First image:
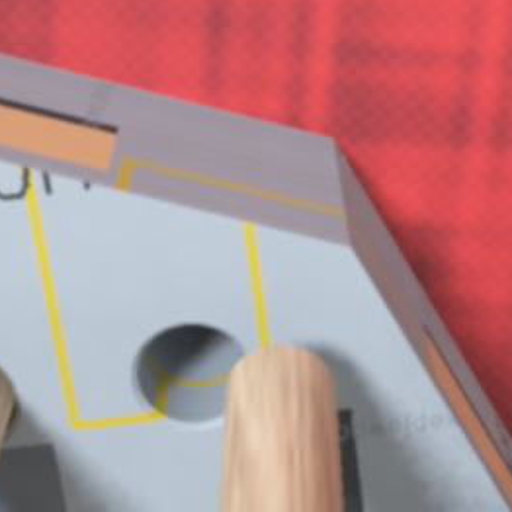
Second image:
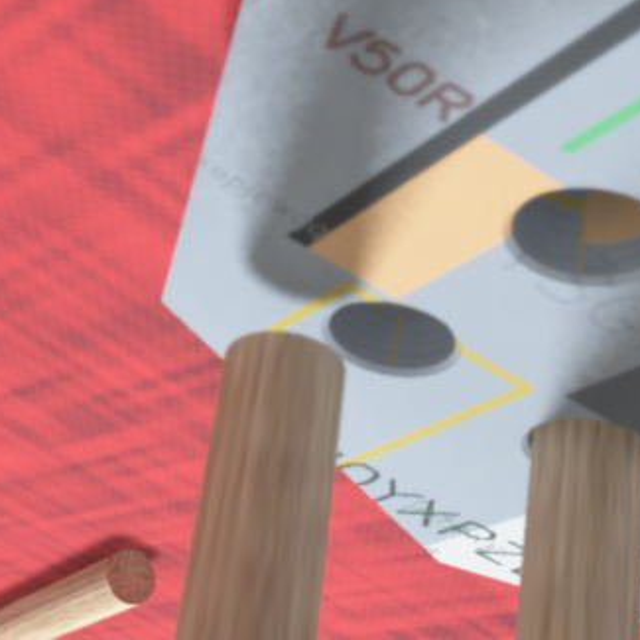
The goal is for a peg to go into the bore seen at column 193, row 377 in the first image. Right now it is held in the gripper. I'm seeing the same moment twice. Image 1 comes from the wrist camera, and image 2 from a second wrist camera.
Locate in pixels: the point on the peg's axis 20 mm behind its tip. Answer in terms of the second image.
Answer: [251, 597]

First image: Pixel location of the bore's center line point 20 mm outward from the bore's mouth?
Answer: [182, 509]

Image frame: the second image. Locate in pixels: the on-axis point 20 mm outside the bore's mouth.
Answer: [352, 559]

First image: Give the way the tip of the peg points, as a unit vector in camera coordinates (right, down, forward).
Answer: [0.01, -0.37, 0.93]

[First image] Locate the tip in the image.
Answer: [280, 390]

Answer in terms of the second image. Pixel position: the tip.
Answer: [284, 365]

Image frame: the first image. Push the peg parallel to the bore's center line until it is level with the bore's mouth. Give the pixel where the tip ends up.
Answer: [279, 353]

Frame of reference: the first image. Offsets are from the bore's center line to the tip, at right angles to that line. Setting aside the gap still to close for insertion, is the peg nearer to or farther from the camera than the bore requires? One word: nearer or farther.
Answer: nearer

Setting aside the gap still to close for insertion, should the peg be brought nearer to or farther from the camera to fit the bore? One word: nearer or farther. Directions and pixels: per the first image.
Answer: farther

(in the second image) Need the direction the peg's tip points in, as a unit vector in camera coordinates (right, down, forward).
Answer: [0.17, -0.74, 0.65]

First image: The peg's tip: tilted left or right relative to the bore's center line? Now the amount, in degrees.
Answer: right, 1 deg

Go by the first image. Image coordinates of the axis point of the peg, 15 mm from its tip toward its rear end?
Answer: [281, 506]

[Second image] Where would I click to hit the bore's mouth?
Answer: [390, 340]

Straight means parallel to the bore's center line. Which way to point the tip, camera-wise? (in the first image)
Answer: Away from the camera.

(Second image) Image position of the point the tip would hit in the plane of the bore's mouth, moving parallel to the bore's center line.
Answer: [299, 301]

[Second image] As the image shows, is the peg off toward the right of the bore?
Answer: No

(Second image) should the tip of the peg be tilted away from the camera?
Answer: no

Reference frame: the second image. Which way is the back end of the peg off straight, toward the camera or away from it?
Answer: Toward the camera, by 3°.
